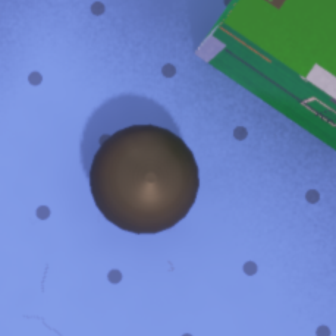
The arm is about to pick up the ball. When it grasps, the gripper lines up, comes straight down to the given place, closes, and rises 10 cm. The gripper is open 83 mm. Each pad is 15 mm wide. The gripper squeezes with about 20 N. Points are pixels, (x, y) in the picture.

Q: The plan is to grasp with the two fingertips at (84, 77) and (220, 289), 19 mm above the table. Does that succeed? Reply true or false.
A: true
